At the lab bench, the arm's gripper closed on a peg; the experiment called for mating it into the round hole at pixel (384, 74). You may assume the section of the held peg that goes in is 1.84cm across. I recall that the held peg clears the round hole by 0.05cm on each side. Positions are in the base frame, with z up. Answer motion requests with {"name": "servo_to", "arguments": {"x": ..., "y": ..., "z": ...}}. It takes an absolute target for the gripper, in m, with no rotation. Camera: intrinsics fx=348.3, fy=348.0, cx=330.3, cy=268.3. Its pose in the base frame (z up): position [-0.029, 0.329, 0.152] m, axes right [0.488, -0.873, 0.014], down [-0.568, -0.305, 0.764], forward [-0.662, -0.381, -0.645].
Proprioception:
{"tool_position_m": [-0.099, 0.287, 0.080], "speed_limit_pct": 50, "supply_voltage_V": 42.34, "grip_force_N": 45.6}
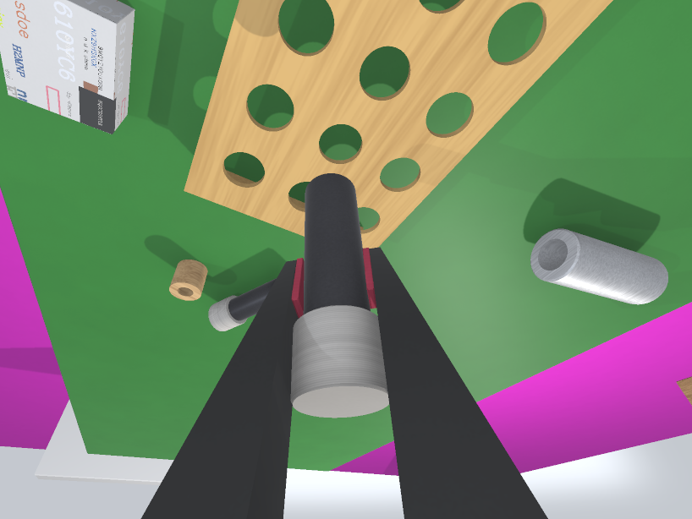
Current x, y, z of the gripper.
[-0.099, 0.287, 0.080]
